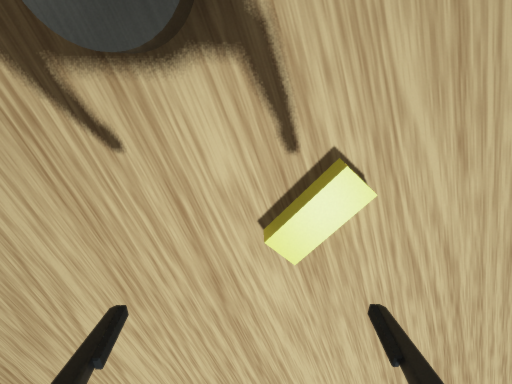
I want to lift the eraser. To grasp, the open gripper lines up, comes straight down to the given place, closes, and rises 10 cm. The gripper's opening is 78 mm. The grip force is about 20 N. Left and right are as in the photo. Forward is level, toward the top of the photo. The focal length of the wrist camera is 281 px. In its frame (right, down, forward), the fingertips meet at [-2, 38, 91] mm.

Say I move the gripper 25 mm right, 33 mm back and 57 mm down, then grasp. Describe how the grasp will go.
The fingers miss it, and close on air.

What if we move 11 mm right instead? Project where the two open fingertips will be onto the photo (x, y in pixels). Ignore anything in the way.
[161, 308] and [399, 307]

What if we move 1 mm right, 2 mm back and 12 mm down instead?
[145, 286] and [358, 286]

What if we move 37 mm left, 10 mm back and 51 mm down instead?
[97, 242] and [253, 242]

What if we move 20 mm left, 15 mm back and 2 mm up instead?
[74, 346] and [304, 345]

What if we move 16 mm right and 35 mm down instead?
[196, 244] and [374, 244]
